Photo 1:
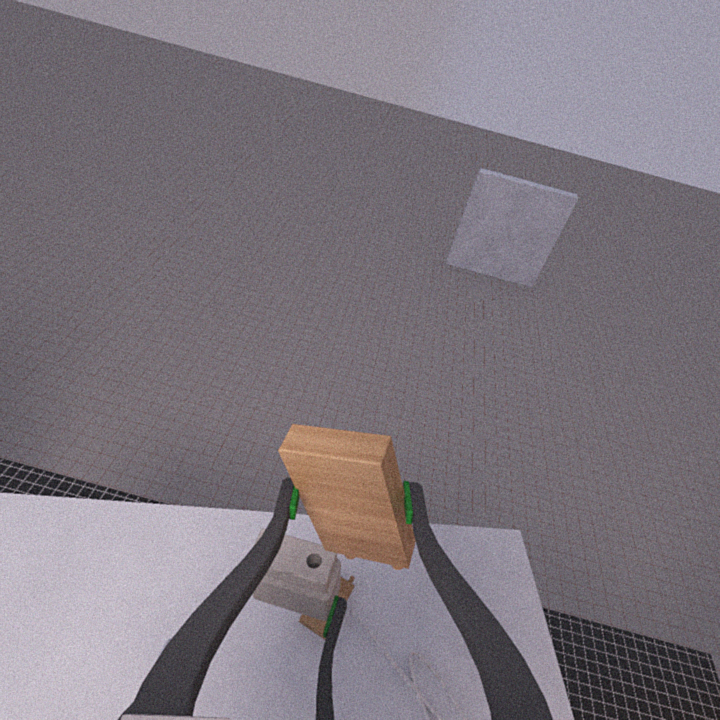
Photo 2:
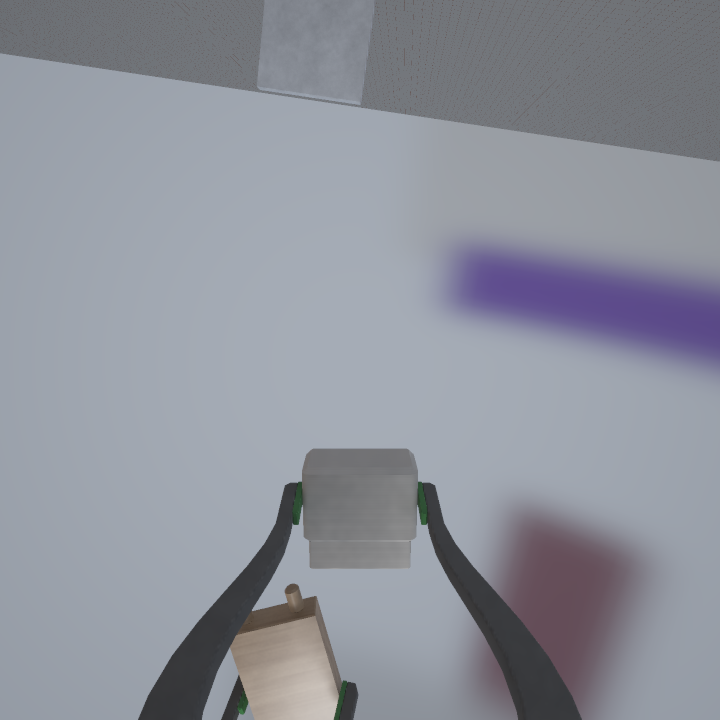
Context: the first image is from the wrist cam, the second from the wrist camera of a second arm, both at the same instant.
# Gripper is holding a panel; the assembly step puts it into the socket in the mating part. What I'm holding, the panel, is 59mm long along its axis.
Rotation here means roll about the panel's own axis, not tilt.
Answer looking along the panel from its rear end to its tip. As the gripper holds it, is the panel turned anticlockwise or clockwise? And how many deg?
17.1° clockwise
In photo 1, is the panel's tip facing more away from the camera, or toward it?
away
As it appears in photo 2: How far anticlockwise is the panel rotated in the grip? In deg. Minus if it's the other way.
17.1
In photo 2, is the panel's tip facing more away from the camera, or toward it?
toward
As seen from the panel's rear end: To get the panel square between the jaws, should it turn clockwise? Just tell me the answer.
no
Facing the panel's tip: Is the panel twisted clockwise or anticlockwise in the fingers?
anticlockwise
